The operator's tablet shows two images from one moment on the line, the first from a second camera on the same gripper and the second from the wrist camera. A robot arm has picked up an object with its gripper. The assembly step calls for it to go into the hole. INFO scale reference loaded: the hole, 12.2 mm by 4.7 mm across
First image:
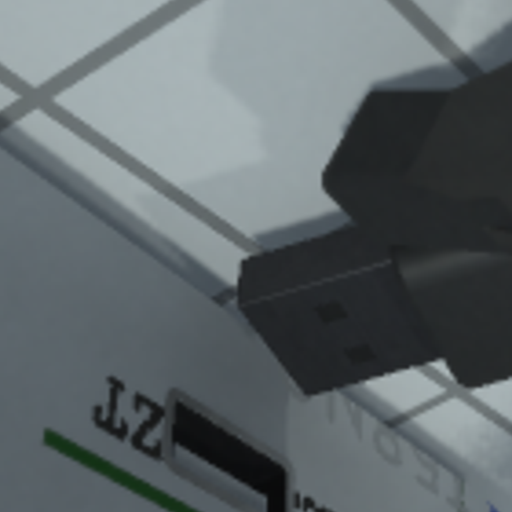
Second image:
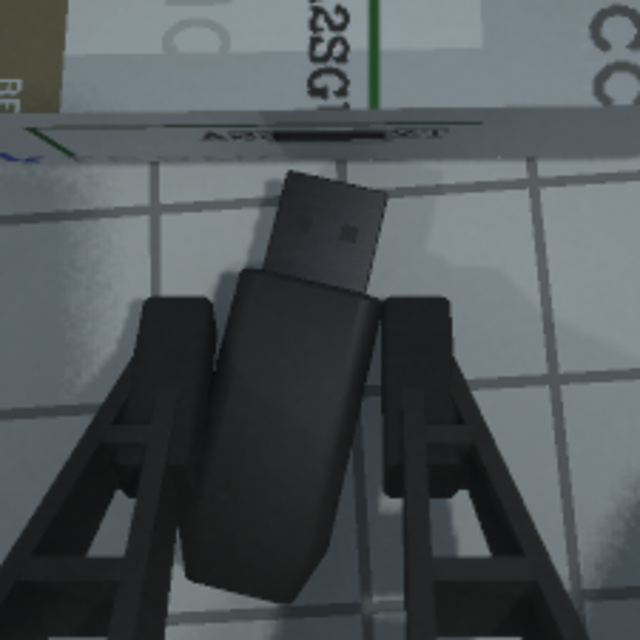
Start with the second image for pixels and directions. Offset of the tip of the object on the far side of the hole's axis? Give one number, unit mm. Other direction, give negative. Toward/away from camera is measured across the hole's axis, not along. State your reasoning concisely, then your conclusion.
The second image: tip at (338, 183), hole at (329, 136)
The first image: tip at (273, 330), hole at (232, 464)
Let g be the gap along the axis, d the offset away from the second image's camera, and s the offset to the right in the second image
s ≈ 1.1 mm
In the second image it looks 5.6 mm out along the axis: 0.97 g + 0.23 d = 5.6
In the first image it looks -7.8 mm across the axis (down is positive): -0.73 d - 0.68 s = -7.8
Solving: g = 3.5 mm, d = 9.7 mm
=> +9.7
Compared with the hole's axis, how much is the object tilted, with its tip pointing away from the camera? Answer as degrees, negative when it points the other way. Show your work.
If it were straight, the object would be seen about 80° from end-on
It's seen about 81° from end-on
Its tail end leans 81 - 80 = 1° farther from the camera, so its tip points closer to the camera
=> -1
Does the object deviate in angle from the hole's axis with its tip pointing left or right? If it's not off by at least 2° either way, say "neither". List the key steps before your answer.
Tip at (338, 183)
30 mm back along its center line: (275, 444)
If it were straight, that would be at (336, 452)
The difference has a component of 62.1 px left
At about 9.12 px/mm, that's 62.1 / 9.12 = 6.8 mm
Its tail end leans asin(6.8 / 30) = 13° that way, so its tip points right
=> Right
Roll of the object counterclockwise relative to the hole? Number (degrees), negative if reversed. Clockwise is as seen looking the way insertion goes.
-3
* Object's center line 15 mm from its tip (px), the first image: (465, 275)
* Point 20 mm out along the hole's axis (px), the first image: (476, 356)
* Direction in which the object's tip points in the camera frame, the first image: [-0.95, 0.28, 0.09]
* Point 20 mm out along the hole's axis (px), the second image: (327, 323)
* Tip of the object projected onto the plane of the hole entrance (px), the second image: (338, 154)
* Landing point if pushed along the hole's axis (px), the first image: (235, 348)
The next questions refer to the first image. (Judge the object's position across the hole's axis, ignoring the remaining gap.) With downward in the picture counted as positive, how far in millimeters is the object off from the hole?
-7.5 mm
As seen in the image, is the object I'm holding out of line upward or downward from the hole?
upward
